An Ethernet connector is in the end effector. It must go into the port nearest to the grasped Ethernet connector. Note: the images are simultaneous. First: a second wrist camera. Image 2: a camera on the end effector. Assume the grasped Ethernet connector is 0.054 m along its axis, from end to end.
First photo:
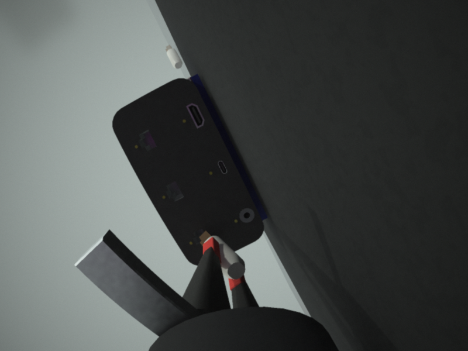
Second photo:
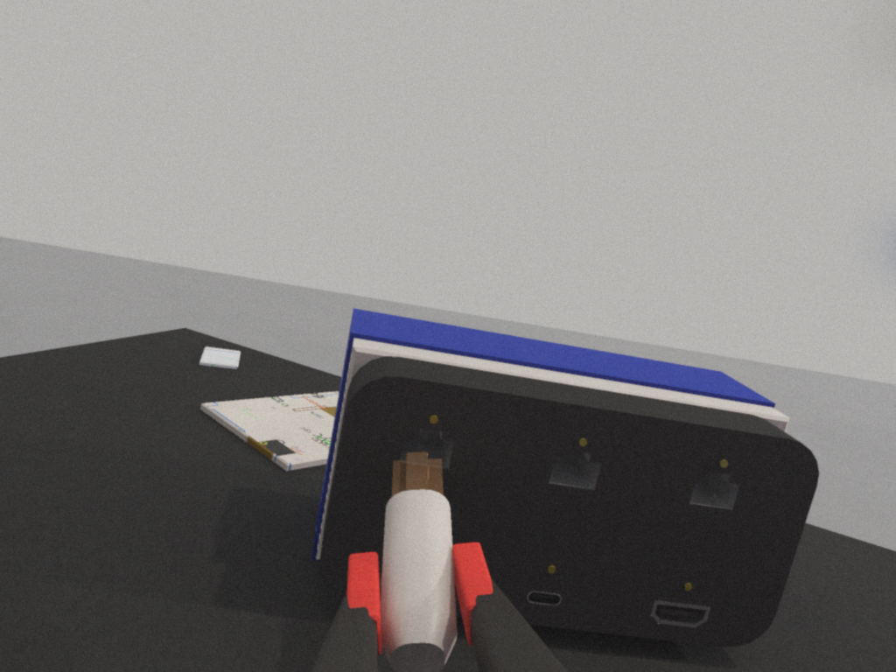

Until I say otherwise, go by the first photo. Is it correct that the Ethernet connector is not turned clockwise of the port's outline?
Yes
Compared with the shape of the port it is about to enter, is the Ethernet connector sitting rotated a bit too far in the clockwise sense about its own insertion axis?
No
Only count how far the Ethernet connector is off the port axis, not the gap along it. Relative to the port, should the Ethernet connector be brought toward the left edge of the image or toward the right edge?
It should be brought toward the left edge.
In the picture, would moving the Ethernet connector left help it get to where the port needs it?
Yes
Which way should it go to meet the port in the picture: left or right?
Left
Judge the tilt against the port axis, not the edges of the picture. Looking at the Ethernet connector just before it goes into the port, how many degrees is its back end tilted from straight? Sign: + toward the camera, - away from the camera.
+5.7°
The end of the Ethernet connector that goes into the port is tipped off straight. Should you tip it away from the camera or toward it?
toward
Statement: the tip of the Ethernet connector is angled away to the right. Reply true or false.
false
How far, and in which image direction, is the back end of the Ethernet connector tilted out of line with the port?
13.9° to the right
